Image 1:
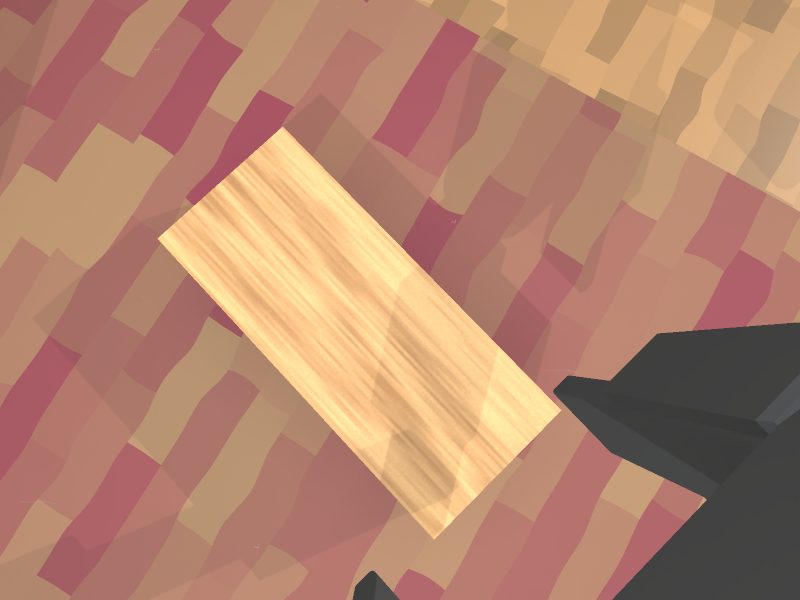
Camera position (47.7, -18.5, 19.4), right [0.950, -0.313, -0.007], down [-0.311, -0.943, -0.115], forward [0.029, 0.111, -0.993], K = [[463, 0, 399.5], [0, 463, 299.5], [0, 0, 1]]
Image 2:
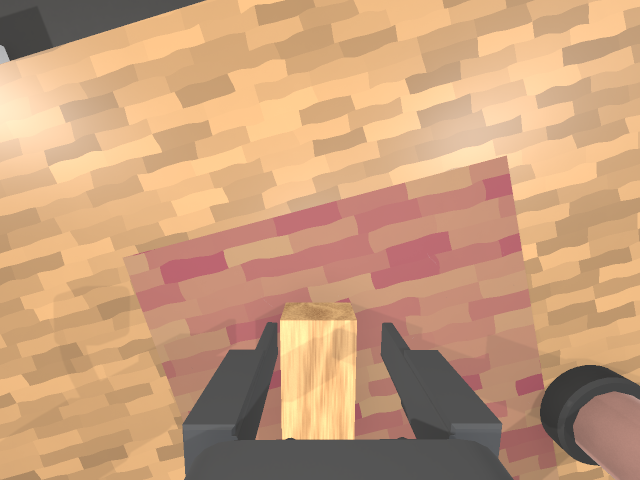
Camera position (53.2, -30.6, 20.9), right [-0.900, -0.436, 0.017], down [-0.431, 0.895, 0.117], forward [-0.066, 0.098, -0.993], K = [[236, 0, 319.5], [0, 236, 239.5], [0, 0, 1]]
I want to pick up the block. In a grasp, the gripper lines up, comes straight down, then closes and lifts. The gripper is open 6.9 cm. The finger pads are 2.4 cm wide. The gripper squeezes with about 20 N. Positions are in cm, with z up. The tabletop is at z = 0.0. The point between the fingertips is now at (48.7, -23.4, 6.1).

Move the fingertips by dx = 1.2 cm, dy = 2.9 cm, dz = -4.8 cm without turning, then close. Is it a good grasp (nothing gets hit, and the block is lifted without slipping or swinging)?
No

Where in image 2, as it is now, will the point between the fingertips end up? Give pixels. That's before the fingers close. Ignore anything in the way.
(299, 332)

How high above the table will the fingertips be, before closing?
1.3 cm

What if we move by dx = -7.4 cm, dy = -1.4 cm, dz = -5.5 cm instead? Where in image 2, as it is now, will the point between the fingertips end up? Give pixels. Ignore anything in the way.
(405, 327)

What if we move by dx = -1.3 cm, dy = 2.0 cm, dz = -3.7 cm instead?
(330, 343)
